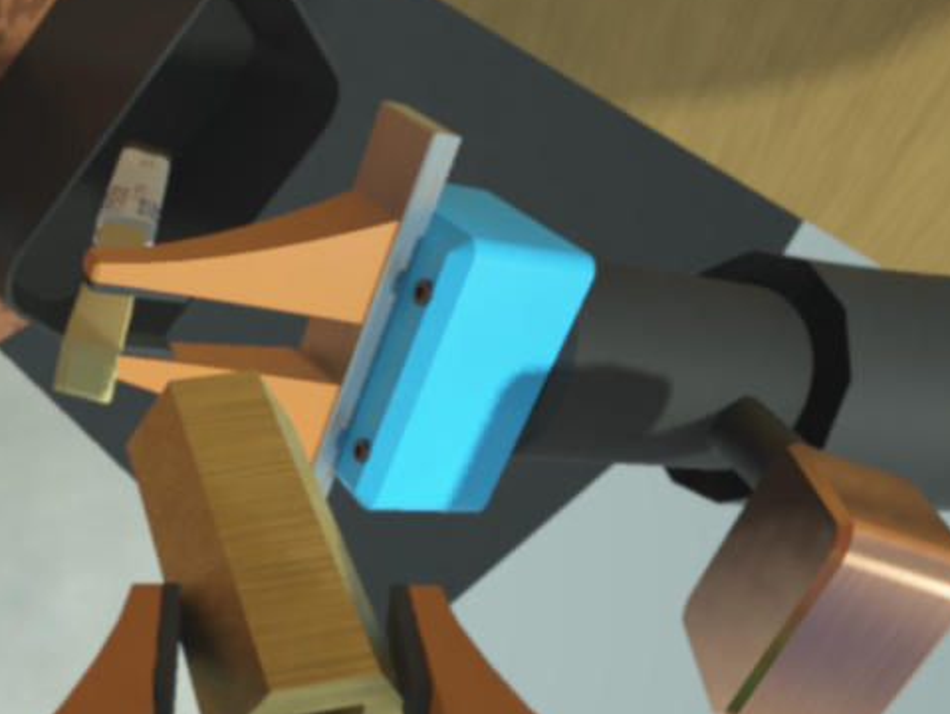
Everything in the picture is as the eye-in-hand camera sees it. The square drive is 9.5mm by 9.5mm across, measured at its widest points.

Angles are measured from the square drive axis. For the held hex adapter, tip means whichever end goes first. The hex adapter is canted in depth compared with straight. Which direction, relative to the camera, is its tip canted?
Toward the camera
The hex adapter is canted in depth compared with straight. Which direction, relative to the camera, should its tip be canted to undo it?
Away from the camera
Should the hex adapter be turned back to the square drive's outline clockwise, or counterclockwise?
clockwise
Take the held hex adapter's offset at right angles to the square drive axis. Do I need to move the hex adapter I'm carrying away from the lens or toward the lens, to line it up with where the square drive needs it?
I need to move it away from the lens.
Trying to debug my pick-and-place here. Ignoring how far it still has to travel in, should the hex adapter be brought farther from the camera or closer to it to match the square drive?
Farther
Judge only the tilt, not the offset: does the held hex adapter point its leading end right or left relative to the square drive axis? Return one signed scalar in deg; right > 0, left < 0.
-17
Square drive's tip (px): (85, 375)
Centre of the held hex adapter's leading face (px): (210, 432)
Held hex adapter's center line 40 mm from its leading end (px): (291, 666)
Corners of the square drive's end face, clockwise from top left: (66, 346), (114, 359), (104, 402), (57, 390)
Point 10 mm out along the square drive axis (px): (78, 400)
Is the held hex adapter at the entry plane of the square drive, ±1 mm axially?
No
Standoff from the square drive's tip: 30.4 mm
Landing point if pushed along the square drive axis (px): (213, 347)
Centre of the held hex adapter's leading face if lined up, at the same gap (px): (60, 462)
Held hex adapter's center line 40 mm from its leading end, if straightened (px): (203, 599)
